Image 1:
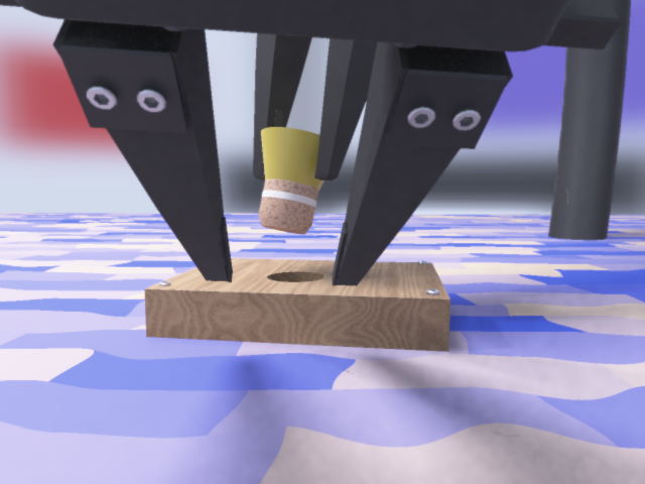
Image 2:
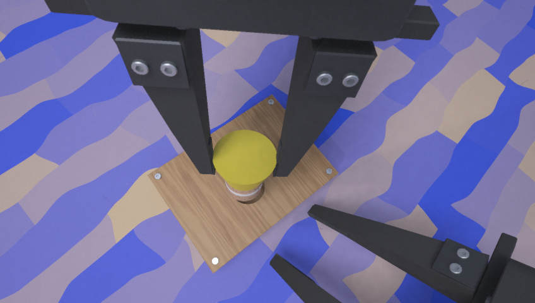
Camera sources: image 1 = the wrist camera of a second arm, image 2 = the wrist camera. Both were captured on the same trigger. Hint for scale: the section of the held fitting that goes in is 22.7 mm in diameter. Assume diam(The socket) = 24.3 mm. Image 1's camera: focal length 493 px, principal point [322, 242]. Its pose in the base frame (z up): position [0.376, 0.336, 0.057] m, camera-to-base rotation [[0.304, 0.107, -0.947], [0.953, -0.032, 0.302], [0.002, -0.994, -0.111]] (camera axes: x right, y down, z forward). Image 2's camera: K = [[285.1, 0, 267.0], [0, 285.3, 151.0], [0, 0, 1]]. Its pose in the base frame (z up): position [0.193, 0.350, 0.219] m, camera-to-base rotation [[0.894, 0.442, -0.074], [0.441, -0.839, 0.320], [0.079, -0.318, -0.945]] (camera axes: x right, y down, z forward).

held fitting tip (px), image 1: [283, 230]
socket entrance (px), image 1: [295, 276]
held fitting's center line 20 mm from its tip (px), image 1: [292, 183]
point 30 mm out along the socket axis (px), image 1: [295, 205]
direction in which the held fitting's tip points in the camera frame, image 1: [-0.19, 0.98, -0.05]
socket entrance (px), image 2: [247, 186]
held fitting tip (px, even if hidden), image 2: [243, 187]
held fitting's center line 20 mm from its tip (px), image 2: [244, 172]
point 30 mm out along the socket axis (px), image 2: [248, 177]
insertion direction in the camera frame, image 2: [-0.08, 0.32, 0.94]
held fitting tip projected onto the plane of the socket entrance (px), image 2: [243, 192]
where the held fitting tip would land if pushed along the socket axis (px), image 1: [283, 277]
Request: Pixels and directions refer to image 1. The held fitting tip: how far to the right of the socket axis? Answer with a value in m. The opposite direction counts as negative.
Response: -0.005
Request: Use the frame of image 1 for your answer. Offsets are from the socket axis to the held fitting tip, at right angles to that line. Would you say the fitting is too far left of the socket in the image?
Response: Yes
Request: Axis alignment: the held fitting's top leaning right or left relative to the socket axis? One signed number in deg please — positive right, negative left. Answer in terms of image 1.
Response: 11
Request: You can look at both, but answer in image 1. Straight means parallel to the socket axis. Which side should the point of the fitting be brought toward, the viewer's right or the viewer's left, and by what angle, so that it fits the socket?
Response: The viewer's right, 11°
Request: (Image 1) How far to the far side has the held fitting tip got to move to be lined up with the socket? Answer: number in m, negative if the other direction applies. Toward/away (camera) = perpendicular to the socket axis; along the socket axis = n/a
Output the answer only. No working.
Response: 0.001
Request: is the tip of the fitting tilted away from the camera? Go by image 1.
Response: no
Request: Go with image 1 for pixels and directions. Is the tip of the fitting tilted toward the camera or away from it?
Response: toward
